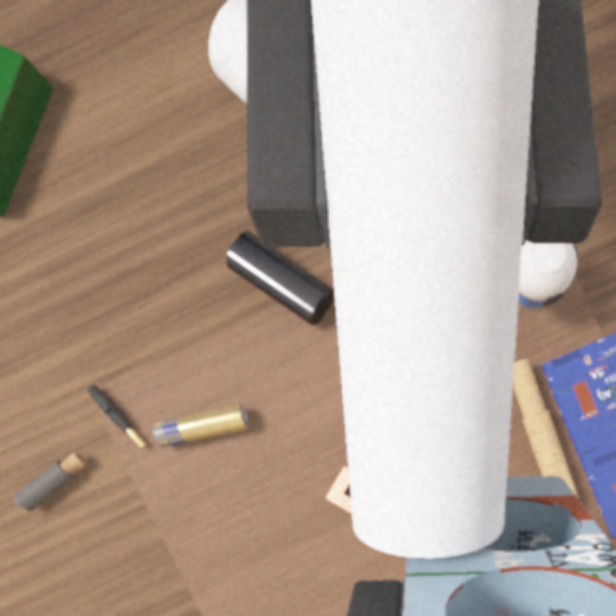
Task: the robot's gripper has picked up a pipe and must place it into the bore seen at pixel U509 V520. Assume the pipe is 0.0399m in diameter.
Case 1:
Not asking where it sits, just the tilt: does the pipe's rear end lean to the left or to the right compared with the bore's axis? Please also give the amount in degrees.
right, 1 degree
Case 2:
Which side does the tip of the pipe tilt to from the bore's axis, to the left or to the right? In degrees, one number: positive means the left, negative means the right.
1
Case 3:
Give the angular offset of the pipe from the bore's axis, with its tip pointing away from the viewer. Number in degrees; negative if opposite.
2
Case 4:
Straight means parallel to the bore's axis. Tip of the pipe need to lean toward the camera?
Yes
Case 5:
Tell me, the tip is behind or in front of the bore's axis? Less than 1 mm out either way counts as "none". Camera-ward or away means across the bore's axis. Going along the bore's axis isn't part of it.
in front
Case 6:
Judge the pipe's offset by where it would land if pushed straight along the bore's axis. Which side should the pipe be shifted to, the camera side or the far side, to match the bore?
The far side, 10 mm.
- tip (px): x=428, y=521
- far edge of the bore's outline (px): x=505, y=496
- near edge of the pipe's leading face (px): x=422, y=557
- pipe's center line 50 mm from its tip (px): x=427, y=319
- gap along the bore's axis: 4 mm
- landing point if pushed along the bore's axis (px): x=429, y=534
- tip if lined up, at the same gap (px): x=509, y=508
